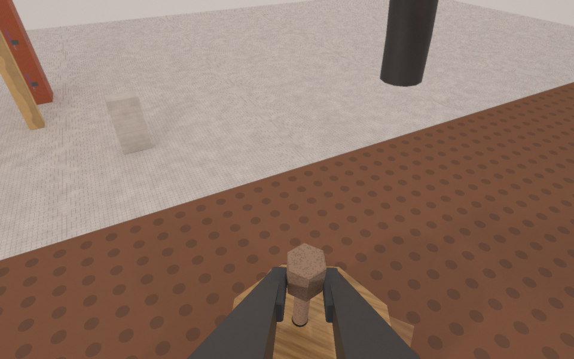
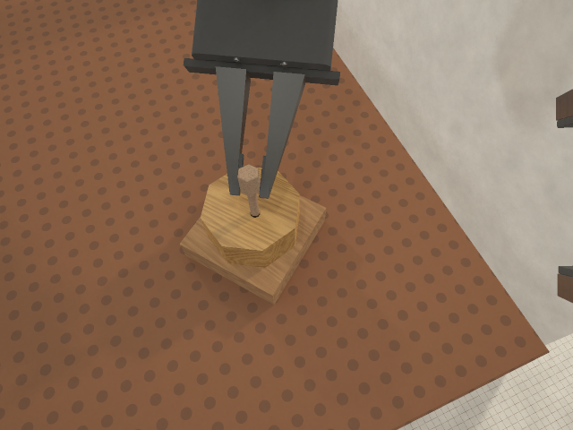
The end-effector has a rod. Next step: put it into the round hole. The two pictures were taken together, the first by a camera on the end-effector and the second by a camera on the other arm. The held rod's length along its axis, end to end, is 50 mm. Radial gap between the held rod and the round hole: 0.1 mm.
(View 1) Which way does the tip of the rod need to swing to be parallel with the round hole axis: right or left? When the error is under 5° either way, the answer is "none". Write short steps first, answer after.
Tip at [299, 318]
50 mm back along its center line: [306, 259]
If it were straight, that would be at [302, 249]
The difference has a component of 4.7 px right
At about 2.59 px/mm, that's 4.7 / 2.59 = 1.8 mm
Its back end leans asin(1.8 / 50) = 2° that way, so its tip points left
Answer: none
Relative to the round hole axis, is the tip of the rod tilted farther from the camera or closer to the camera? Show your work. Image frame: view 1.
Tip at [299, 318]
50 mm back along its center line: [306, 259]
If it were straight, that would be at [302, 249]
The difference has a component of 9.9 px closer to the camera
At about 2.04 px/mm, that's 9.9 / 2.04 = 4.9 mm
Its back end leans asin(4.9 / 50) = 6° that way, so its tip points farther from the camera
Answer: farther
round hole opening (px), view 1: [299, 319]
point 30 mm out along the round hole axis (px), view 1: [301, 281]
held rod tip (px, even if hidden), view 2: [255, 213]
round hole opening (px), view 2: [255, 213]
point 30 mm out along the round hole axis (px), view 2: [251, 193]
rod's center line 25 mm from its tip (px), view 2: [251, 194]
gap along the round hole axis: 0.4 mm
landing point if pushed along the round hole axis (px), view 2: [255, 213]
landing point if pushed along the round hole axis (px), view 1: [299, 319]
